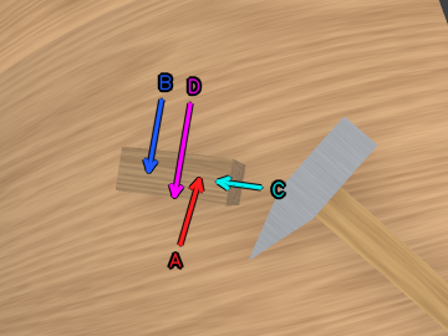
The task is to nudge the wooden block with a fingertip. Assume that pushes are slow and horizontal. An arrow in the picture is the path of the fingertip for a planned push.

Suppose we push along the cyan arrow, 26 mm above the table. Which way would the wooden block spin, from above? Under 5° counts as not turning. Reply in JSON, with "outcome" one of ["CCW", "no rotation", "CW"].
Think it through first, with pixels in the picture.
The push goes from [260, 187] to [218, 181].
In the picture, it goes mostly left.
The center of mass is at [181, 176].
The push's line passes through the center of mass.
Pushing left, through the center of mass, slides it with almost no turn.
Answer: {"outcome": "no rotation"}
